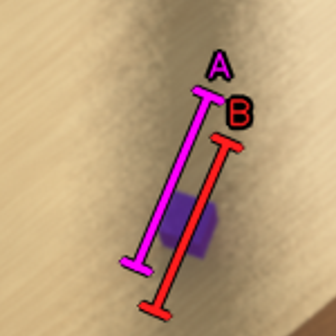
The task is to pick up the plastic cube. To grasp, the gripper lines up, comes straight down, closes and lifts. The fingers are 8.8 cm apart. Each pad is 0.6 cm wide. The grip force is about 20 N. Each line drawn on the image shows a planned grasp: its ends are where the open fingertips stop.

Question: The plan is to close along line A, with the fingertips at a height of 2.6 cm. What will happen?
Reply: The fingers miss it, and close on air.
